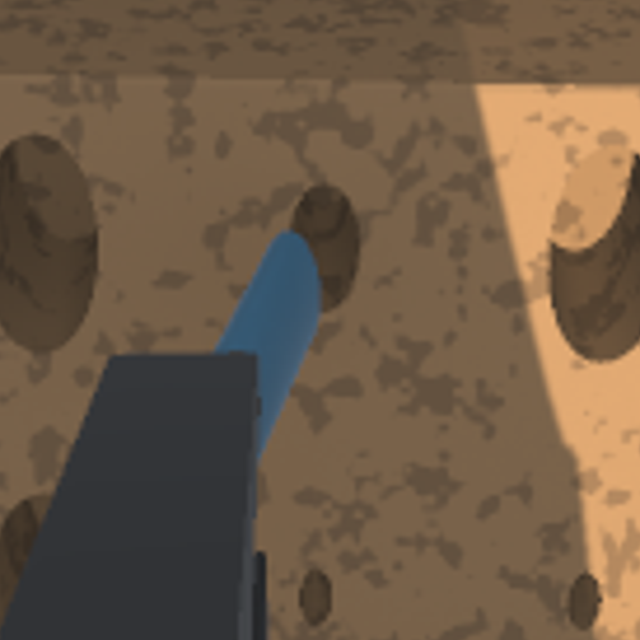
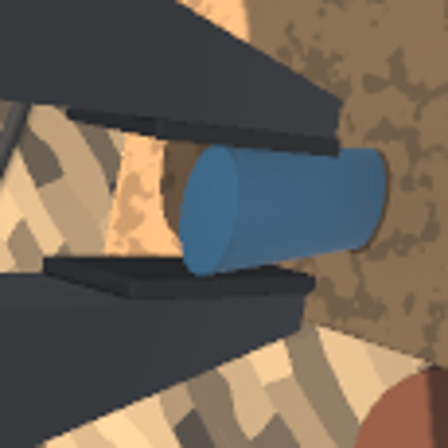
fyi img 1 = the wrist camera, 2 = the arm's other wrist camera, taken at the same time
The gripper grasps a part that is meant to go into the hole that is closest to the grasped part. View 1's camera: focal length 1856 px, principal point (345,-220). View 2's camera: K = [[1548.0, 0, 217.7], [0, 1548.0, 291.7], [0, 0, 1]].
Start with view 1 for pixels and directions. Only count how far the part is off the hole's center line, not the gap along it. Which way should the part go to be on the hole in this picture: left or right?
right
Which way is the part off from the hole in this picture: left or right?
left
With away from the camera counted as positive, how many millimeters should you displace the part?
-1.0 mm
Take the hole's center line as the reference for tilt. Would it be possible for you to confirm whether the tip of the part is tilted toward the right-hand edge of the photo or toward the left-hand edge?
It is tilted toward the right-hand edge.
